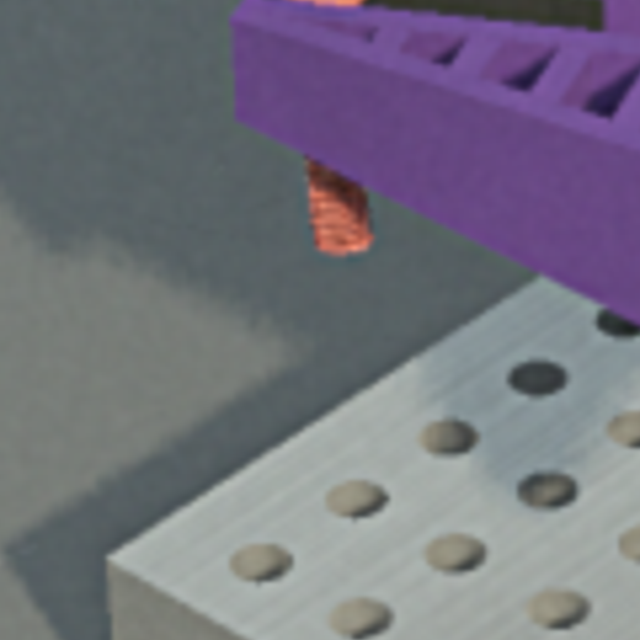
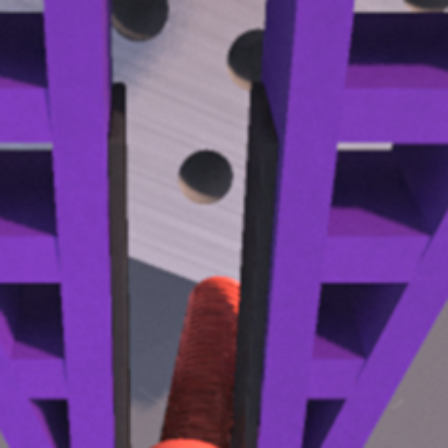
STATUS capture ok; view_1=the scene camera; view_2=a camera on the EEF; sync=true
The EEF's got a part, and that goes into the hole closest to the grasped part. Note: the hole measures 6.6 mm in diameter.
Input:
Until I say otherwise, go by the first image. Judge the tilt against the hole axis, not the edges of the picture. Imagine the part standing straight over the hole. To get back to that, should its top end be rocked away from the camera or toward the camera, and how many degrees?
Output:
Toward the camera, 10 degrees.
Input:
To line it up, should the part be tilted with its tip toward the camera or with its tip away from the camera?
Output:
Tilt it 10° with its tip away from the camera.
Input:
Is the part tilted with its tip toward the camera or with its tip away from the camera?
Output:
It's tilted 10° with its tip toward the camera.
